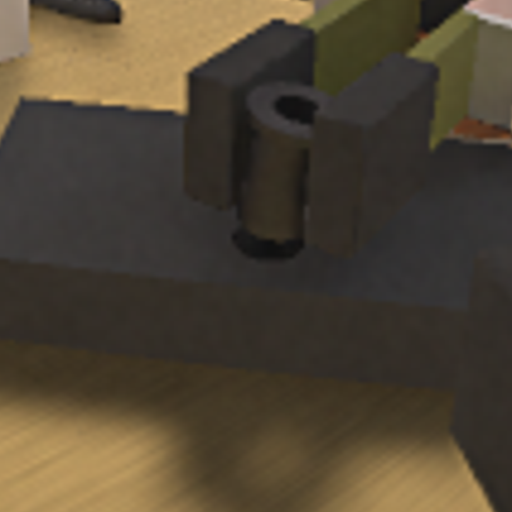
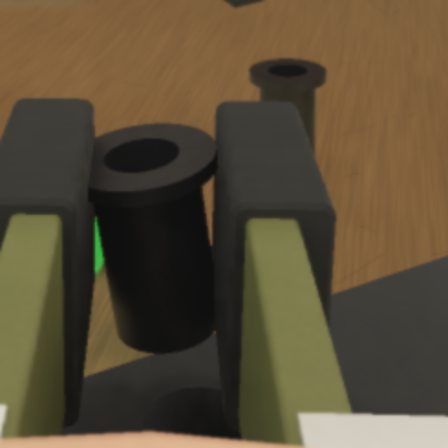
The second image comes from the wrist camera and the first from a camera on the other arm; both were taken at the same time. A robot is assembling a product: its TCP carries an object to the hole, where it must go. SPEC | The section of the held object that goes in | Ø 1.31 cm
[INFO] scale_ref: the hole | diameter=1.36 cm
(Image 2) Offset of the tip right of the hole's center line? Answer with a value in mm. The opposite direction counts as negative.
-4

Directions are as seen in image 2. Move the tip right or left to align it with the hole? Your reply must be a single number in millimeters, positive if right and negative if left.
4

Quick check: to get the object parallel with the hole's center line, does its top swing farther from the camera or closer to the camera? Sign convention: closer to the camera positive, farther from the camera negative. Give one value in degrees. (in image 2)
-2

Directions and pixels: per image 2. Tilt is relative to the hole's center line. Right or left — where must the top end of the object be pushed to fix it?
It must be pushed to the right.

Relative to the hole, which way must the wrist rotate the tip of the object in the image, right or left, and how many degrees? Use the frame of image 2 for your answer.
Left, 6 degrees

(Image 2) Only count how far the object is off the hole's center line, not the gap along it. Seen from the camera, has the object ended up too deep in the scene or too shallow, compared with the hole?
Too deep

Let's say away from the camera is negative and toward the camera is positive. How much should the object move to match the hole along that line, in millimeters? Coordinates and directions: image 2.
+6 mm
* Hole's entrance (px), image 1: (268, 240)
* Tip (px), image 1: (271, 217)
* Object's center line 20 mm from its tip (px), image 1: (295, 123)
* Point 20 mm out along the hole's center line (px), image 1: (278, 149)
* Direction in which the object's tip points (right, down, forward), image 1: [-0.10, 0.82, 0.56]
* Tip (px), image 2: (167, 320)
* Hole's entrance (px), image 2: (199, 422)
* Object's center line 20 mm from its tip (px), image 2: (144, 176)
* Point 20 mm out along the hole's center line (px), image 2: (196, 275)
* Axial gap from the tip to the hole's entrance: 10 mm
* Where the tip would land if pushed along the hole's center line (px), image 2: (169, 390)
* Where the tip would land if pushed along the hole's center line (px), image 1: (266, 262)
